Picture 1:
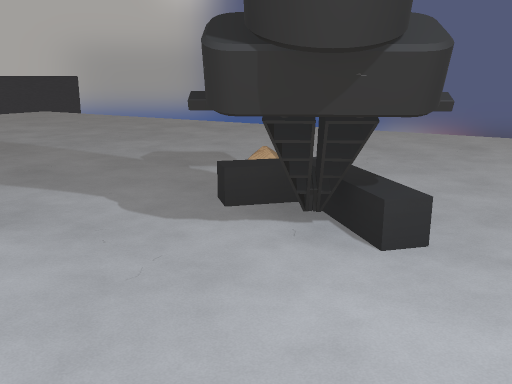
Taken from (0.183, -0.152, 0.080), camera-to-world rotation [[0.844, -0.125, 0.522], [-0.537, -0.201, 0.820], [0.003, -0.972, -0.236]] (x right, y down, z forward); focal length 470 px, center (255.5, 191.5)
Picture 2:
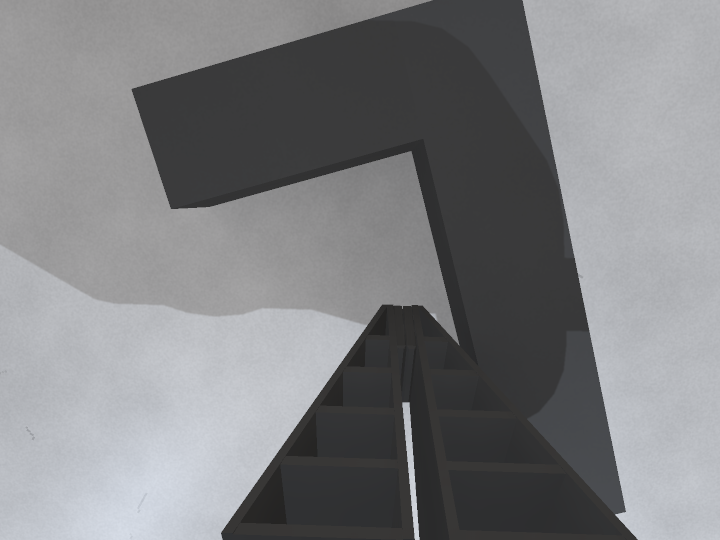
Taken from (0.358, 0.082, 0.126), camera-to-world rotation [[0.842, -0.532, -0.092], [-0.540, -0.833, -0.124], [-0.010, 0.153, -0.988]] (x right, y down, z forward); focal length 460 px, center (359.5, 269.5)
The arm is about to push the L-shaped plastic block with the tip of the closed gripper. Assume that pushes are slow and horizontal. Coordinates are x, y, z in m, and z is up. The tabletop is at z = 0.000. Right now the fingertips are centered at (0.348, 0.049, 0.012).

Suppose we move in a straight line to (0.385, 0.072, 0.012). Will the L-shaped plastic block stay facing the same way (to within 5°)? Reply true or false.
false

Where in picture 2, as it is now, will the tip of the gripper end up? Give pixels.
(480, 174)
